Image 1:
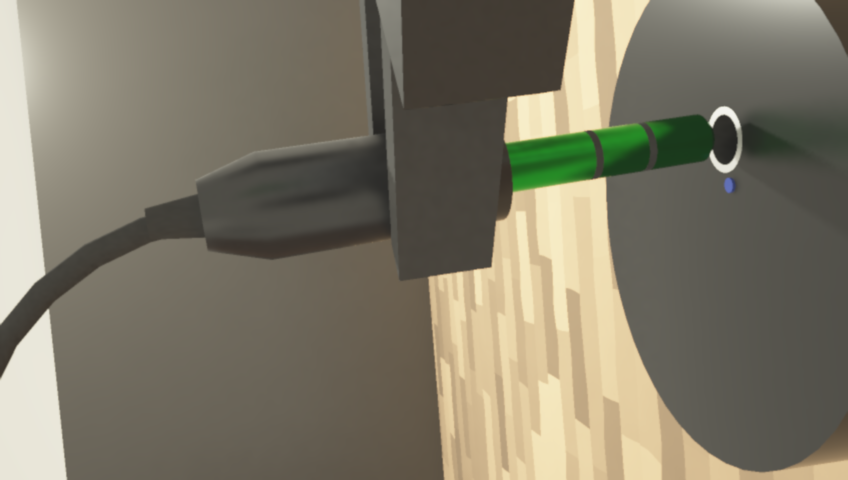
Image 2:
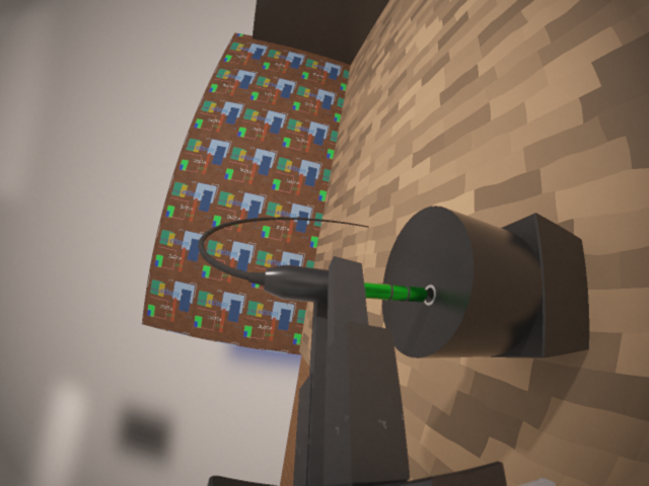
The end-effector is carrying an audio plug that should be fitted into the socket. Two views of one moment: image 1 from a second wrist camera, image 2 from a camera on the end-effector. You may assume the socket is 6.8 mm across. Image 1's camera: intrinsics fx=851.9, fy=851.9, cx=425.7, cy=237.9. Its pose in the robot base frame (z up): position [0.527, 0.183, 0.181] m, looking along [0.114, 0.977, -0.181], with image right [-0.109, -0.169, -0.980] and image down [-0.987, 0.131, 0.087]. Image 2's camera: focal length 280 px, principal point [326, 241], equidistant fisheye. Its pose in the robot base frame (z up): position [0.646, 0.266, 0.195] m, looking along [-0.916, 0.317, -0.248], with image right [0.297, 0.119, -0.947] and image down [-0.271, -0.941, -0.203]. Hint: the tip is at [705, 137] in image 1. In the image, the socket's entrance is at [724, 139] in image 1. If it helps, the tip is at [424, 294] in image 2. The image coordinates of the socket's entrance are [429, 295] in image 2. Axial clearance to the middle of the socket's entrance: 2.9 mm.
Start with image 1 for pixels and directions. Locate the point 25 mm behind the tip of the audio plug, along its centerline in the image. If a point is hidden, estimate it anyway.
[530, 164]
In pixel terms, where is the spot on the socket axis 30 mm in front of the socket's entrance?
[509, 155]
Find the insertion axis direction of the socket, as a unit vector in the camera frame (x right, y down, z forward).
[0.98, -0.09, 0.18]
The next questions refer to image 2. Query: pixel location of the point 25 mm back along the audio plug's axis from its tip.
[370, 290]
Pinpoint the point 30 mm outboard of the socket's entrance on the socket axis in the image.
[367, 285]
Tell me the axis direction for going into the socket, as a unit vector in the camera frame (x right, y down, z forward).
[0.95, 0.20, 0.25]
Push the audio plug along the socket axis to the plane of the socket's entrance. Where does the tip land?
[430, 295]
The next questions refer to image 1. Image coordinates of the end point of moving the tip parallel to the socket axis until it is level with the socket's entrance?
[725, 135]
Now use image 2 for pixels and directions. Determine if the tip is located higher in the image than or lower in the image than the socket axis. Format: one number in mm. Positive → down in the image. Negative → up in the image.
0.2
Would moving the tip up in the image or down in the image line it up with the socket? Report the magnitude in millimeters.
0.2 mm up
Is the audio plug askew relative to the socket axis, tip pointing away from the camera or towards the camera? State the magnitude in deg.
4° towards
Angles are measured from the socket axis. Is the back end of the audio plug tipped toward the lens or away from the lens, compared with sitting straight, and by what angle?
Away from the lens, 4°
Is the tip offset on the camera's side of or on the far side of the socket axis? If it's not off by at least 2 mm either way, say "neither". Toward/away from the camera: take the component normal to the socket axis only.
neither
